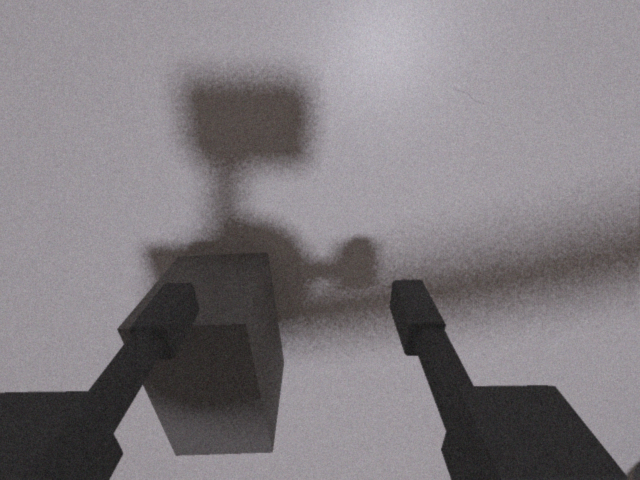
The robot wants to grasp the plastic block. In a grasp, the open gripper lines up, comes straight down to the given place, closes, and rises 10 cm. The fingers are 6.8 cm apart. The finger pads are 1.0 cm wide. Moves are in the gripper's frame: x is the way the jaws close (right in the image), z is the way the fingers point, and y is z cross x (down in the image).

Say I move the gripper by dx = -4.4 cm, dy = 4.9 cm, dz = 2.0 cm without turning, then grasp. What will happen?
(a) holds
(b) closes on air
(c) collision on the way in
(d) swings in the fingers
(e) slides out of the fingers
a

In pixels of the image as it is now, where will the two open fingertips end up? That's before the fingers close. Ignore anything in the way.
[142, 353] and [282, 351]

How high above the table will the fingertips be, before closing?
3.0 cm

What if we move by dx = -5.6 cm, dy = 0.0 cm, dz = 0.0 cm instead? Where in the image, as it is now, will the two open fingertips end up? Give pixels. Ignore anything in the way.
[39, 299] and [231, 297]

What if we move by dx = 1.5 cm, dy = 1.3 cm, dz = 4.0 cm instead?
[263, 268] and [402, 266]
